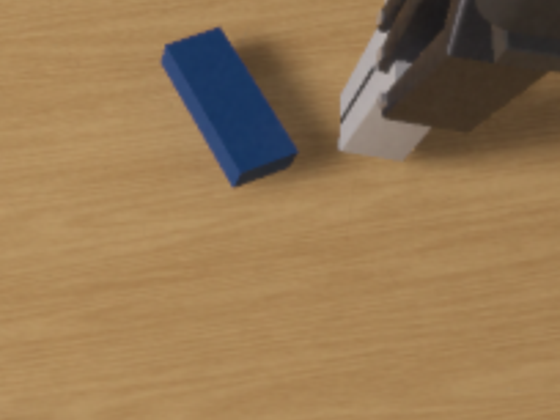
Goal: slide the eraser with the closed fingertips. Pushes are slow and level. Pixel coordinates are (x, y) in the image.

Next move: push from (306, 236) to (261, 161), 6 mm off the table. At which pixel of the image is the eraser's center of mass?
(226, 105)

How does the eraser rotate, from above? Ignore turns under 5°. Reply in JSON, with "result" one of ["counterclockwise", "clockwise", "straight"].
{"result": "straight"}
